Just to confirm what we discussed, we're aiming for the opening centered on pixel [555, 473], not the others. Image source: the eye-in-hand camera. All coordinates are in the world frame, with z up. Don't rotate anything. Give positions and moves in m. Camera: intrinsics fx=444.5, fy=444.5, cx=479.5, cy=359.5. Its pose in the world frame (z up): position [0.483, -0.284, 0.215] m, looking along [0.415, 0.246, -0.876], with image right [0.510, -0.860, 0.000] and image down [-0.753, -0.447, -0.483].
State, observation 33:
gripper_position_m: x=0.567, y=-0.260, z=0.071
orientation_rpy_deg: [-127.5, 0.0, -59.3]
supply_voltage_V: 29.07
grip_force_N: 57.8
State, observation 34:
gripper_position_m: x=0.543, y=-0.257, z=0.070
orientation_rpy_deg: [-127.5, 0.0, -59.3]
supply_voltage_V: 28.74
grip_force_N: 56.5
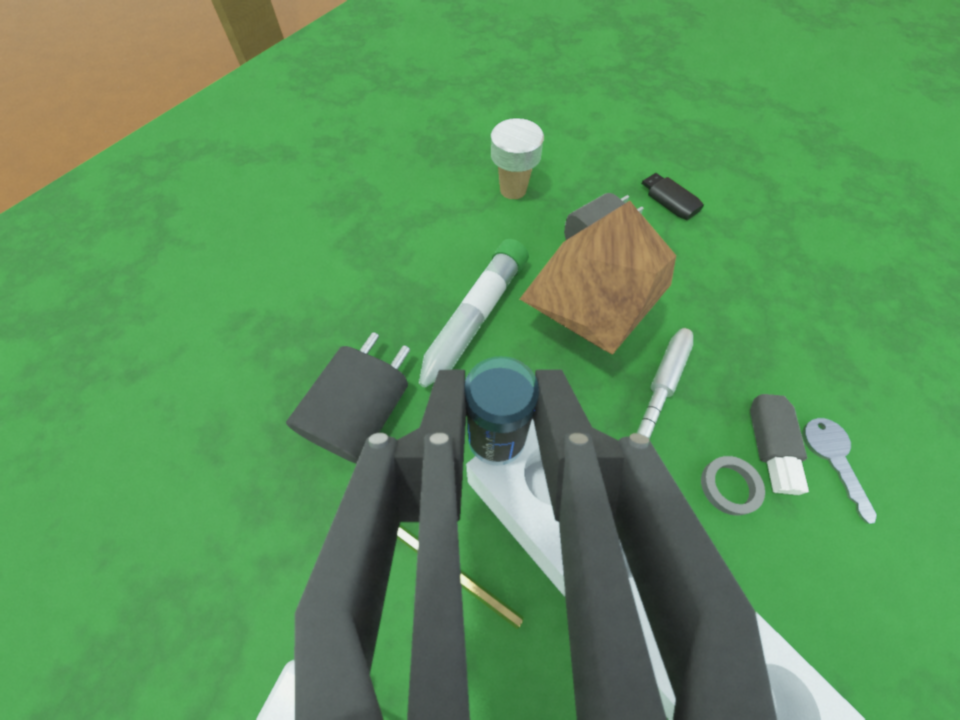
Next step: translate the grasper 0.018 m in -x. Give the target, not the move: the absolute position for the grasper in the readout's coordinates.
x=0.525, y=-0.257, z=0.070

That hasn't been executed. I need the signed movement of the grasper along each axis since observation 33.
x=-0.024, y=0.003, z=-0.001

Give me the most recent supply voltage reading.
28.74 V

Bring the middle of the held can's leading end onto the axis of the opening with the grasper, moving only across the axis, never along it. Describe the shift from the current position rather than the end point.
x=0.000, y=-0.028, z=0.000
